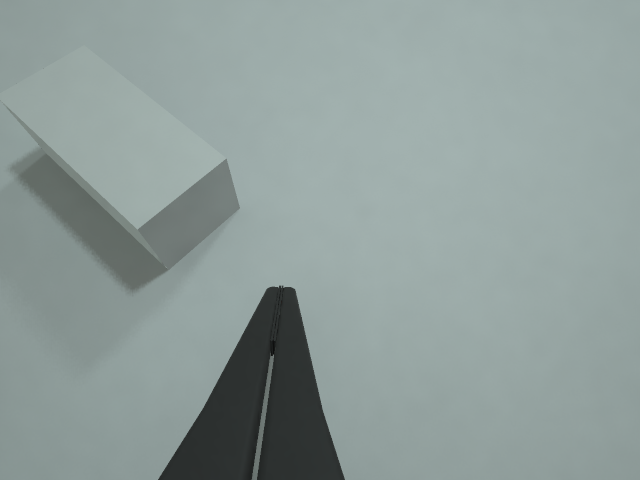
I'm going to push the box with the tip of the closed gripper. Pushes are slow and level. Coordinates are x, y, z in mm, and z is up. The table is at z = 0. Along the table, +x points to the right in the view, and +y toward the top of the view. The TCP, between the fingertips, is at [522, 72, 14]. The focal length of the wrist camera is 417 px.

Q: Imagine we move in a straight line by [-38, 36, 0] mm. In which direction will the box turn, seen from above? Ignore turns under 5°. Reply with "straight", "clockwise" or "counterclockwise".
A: straight

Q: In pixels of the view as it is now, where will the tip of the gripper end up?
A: [189, 205]
